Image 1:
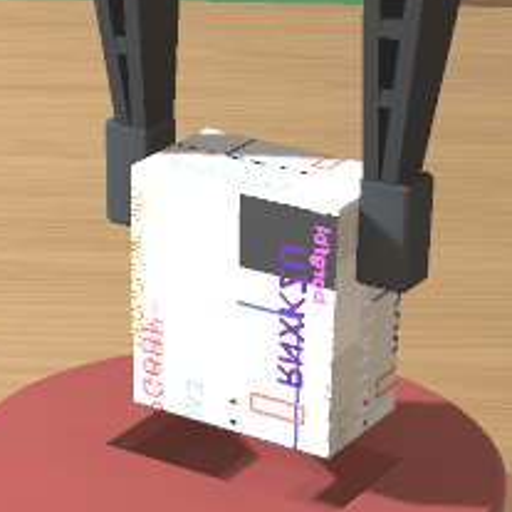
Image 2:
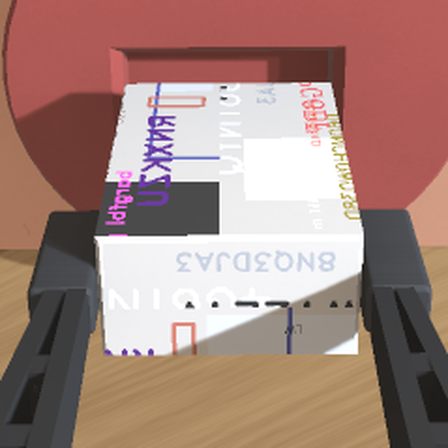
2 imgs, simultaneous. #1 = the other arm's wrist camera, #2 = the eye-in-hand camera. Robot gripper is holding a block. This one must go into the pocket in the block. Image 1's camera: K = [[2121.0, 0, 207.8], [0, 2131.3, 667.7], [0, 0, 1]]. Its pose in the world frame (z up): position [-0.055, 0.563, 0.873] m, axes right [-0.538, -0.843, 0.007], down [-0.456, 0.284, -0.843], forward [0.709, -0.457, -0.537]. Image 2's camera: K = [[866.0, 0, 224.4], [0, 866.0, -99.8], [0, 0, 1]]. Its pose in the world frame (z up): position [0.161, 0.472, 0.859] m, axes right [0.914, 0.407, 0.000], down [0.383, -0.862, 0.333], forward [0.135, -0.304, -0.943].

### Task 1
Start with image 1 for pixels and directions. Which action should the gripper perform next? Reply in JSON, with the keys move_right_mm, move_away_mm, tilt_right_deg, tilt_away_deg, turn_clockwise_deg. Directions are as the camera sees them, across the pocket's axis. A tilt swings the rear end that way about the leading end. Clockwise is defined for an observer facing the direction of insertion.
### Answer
{"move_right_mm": 0.3, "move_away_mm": 0.4, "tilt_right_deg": 0, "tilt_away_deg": 0, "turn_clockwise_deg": 0}
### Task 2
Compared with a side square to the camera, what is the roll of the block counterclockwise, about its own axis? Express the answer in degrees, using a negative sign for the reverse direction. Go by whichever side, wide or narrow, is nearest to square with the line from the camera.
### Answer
-31.2
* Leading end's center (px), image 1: (263, 408)
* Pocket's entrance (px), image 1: (264, 445)
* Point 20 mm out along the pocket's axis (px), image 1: (266, 329)
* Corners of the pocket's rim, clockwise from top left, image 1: (122, 442), (203, 390), (406, 448), (331, 506)
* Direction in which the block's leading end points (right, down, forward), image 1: [-0.01, 0.84, 0.54]
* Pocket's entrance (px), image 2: (228, 112)
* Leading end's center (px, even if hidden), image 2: (228, 131)
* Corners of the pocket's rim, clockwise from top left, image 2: (121, 57), (334, 56), (330, 165), (126, 166)
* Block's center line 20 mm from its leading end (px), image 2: (229, 205)
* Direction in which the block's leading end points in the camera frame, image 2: [0.00, -0.33, 0.94]
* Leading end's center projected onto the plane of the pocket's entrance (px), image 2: (228, 110)
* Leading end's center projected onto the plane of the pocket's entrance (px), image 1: (262, 446)
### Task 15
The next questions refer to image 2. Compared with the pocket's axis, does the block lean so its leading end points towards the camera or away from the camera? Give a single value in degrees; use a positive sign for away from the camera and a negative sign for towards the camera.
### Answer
0.1
